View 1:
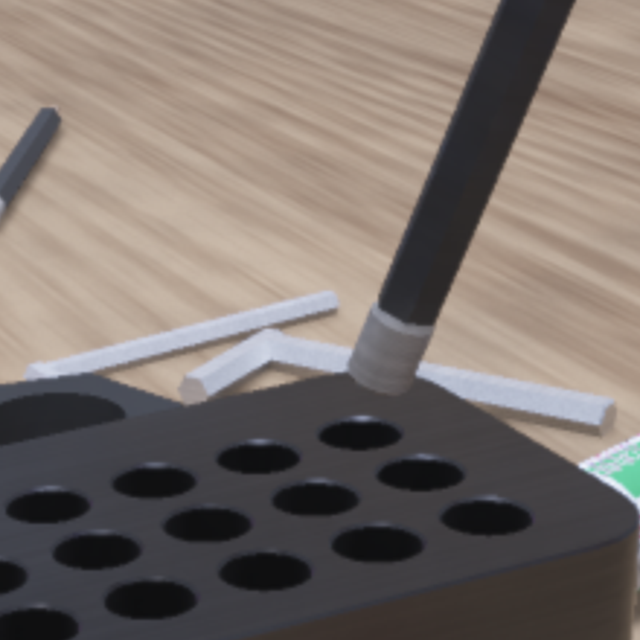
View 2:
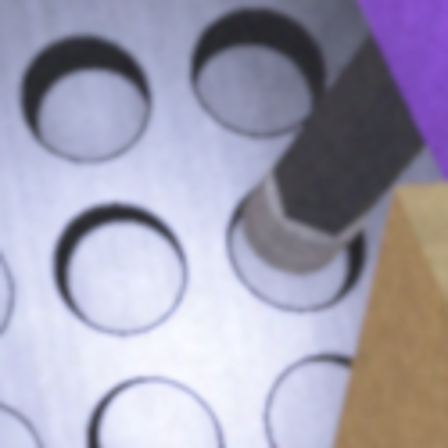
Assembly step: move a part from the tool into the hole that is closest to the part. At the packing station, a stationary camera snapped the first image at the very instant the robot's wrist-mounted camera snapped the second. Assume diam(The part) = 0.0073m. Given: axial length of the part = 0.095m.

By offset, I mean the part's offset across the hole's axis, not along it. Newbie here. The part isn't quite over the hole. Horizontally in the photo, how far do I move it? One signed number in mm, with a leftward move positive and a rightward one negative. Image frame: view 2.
-1.3 mm

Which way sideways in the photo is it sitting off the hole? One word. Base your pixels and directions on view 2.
left

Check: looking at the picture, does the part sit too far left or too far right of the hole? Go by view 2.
Too far left

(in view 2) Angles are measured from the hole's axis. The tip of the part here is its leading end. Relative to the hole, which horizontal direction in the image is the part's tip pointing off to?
Left

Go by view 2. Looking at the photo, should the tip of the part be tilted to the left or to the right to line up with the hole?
To the right.

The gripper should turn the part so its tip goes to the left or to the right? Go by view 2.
So the tip goes to the right.

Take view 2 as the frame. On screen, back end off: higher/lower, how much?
Higher, 15°
